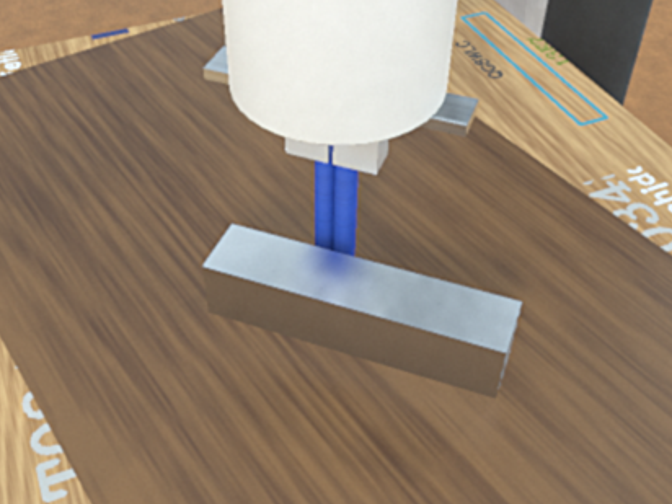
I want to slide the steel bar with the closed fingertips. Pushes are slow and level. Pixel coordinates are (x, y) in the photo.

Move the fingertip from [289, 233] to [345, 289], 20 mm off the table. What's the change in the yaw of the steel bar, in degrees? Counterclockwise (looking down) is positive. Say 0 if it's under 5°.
10
